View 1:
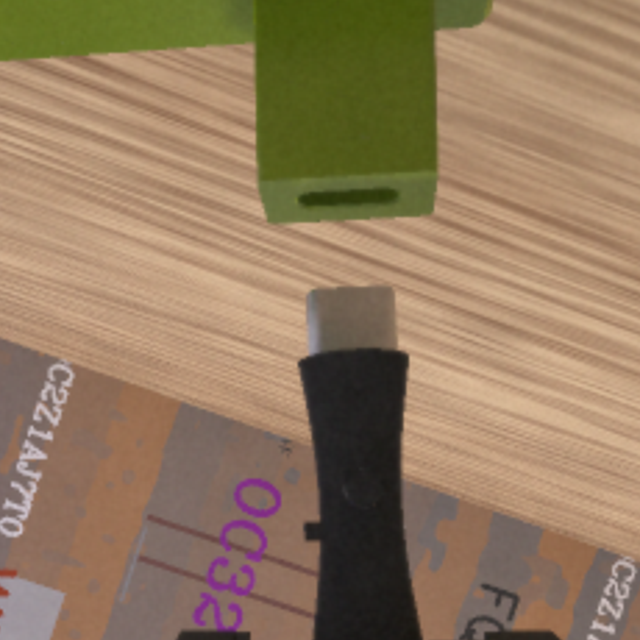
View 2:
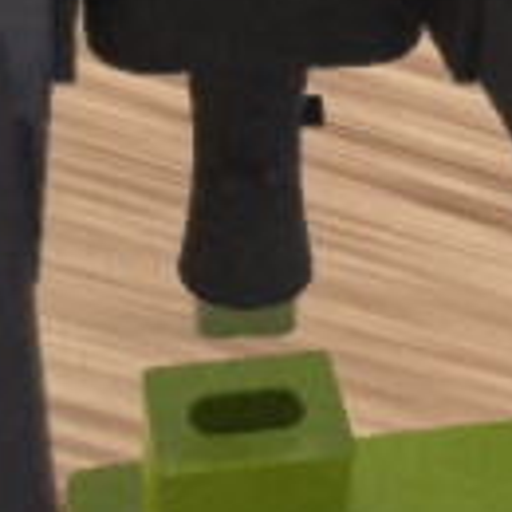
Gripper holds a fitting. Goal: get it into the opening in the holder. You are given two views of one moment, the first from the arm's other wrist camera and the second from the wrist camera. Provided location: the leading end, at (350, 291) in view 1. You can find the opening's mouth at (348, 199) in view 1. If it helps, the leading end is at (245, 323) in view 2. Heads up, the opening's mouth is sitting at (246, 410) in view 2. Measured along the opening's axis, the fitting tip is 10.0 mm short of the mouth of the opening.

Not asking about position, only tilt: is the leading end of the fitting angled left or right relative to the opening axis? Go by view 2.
right
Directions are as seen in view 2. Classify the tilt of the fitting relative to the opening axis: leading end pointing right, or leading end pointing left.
right
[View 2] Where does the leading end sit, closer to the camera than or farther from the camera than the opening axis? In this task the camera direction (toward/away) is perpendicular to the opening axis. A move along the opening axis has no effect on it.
farther
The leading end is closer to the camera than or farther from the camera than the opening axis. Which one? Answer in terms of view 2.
farther
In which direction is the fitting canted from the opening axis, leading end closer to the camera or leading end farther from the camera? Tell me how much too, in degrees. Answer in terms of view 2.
farther, 1°
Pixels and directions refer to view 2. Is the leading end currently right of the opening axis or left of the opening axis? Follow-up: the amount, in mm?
left, 0.6 mm
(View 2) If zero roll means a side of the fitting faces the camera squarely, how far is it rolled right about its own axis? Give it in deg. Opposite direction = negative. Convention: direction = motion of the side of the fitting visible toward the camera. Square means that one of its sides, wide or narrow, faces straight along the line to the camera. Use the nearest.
5
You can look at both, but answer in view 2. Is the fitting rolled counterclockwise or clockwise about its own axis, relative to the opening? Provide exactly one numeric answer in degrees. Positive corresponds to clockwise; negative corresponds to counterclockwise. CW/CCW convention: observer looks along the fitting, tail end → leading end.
6
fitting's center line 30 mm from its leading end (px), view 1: (362, 538)
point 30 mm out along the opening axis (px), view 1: (353, 452)
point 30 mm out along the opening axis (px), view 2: (257, 203)
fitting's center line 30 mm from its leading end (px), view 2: (247, 104)
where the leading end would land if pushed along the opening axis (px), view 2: (241, 387)
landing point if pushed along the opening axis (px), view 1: (348, 208)
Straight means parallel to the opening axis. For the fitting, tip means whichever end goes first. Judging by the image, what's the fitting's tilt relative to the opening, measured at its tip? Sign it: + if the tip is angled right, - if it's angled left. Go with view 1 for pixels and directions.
-2°
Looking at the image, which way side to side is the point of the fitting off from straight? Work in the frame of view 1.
Left
